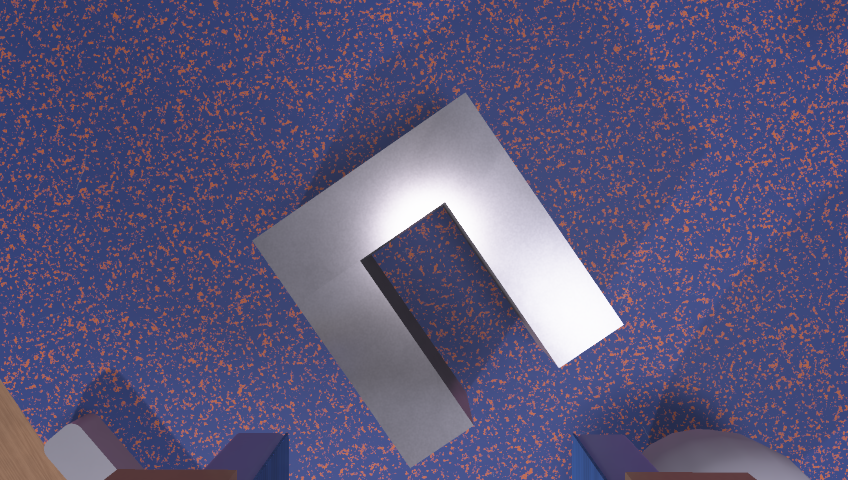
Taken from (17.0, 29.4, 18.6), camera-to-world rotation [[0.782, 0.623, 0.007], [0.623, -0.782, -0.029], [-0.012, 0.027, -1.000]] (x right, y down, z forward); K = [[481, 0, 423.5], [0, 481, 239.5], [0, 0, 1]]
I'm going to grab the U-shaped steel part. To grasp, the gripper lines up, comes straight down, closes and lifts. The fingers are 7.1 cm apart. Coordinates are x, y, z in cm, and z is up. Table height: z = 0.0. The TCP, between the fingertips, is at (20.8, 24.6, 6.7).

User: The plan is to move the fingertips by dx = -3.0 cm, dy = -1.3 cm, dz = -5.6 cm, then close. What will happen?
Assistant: A finger hits the U-shaped steel part on the way in.
